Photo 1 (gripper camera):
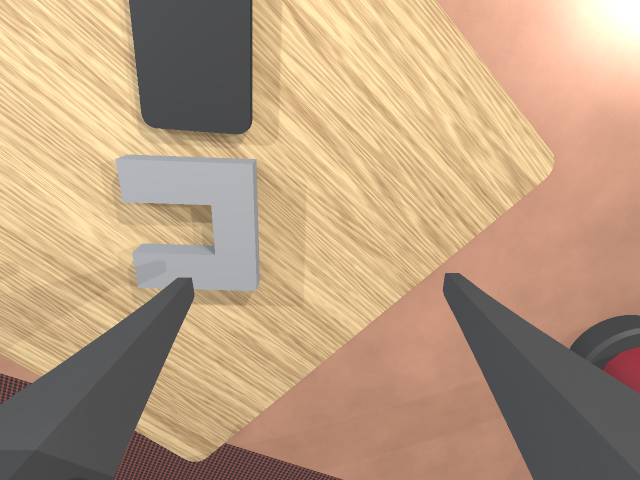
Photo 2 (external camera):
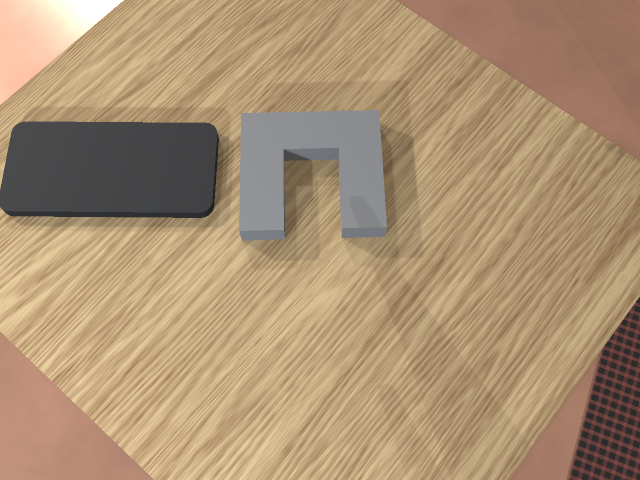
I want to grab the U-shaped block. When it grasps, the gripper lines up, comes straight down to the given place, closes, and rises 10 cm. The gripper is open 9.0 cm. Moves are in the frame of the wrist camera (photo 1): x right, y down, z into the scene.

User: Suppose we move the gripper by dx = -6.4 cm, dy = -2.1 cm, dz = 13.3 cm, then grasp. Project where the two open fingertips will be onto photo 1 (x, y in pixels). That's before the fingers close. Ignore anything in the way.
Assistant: (168, 234) and (292, 232)

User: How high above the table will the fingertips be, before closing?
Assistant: 1.7 cm

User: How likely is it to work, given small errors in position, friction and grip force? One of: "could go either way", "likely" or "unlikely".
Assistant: could go either way

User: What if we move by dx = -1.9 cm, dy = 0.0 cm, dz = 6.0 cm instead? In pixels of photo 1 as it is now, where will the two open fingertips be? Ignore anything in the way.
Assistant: (197, 271) and (369, 268)

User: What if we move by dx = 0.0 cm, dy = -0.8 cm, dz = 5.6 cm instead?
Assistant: (231, 256) and (406, 253)

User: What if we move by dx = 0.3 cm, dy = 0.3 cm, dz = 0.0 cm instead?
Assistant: (202, 293) and (452, 288)
